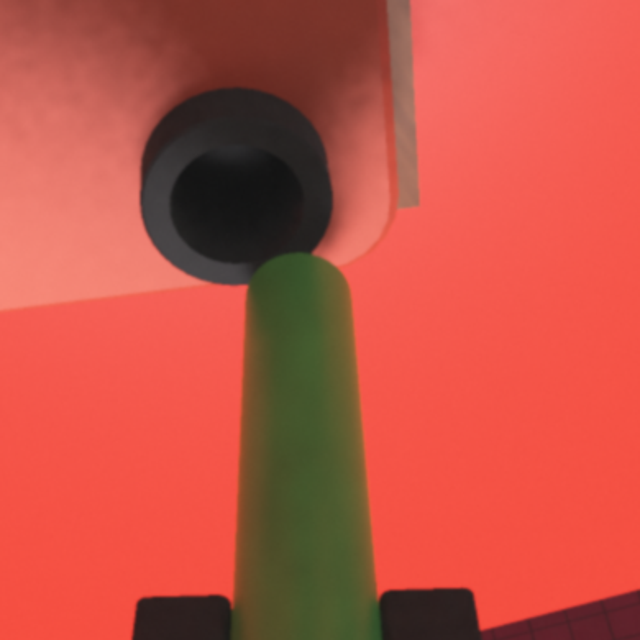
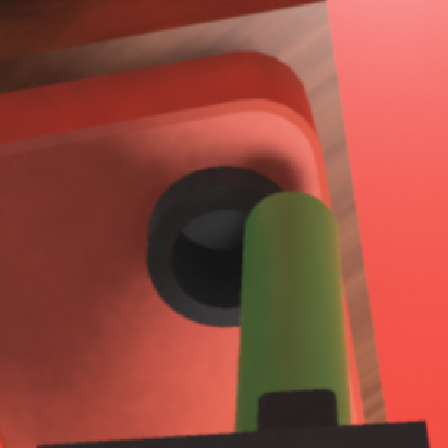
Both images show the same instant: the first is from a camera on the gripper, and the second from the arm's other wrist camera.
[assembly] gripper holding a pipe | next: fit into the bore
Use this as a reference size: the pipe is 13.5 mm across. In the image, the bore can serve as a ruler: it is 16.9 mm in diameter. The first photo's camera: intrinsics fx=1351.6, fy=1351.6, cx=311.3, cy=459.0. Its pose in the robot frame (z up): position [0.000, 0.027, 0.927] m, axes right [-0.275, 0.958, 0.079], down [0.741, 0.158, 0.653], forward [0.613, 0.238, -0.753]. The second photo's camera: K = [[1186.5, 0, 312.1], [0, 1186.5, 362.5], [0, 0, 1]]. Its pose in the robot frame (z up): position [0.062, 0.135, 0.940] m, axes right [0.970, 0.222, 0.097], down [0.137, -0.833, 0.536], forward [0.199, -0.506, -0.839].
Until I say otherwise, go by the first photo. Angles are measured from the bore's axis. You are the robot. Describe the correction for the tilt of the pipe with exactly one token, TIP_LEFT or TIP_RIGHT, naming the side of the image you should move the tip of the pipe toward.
TIP_LEFT

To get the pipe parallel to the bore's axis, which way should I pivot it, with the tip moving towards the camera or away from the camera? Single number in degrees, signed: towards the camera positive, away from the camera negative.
4.9

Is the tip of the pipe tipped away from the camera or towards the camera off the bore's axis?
Away

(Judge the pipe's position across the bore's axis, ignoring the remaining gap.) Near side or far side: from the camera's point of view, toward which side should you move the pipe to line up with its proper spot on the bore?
Near side
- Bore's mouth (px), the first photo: x=237, y=206
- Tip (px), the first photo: x=298, y=301
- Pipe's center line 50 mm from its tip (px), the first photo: x=304, y=558
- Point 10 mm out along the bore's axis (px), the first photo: x=240, y=249
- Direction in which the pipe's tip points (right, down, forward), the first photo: [-0.02, -0.59, 0.81]
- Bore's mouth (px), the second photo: x=226, y=260
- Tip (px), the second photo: x=291, y=233
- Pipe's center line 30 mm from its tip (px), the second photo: x=292, y=354
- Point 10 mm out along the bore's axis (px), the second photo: x=229, y=292
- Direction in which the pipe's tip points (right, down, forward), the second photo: [-0.02, -0.59, 0.81]
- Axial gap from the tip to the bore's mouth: 7.0 mm
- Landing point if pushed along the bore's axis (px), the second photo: x=287, y=212
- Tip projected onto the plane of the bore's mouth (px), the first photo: x=294, y=270

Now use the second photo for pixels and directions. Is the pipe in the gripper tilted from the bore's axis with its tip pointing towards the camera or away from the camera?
Towards

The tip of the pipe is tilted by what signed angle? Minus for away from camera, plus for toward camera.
+3.3°

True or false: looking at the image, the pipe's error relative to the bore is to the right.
True

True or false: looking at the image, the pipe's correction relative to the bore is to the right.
False
